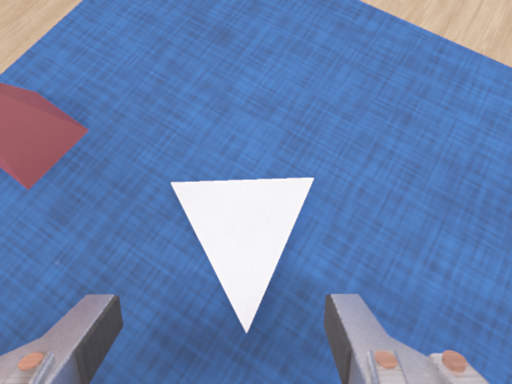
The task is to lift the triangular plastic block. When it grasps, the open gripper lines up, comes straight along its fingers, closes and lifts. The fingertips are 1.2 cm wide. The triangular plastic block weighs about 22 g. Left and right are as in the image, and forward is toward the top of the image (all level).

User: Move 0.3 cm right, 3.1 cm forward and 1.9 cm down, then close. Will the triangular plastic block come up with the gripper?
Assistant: No.

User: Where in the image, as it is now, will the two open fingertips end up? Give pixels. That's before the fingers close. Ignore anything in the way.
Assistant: (158, 226) and (315, 226)

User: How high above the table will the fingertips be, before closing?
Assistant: 1.1 cm
